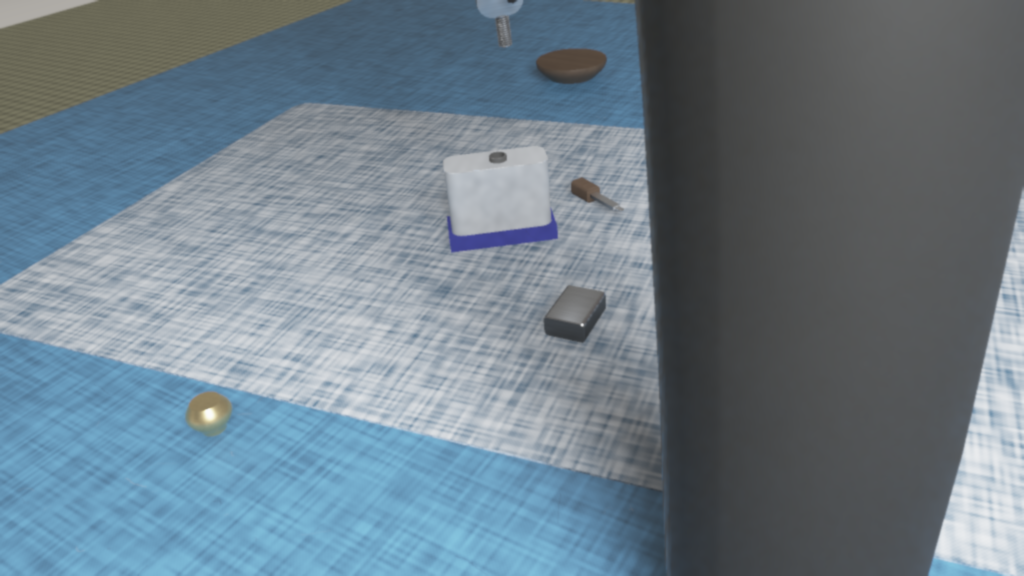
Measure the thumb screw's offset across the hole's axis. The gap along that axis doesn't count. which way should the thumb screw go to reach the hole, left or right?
left

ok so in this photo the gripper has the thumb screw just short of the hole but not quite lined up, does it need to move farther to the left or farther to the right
farther to the left

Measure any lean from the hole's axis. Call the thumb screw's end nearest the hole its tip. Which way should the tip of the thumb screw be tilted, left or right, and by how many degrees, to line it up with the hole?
Left, 2.8 degrees
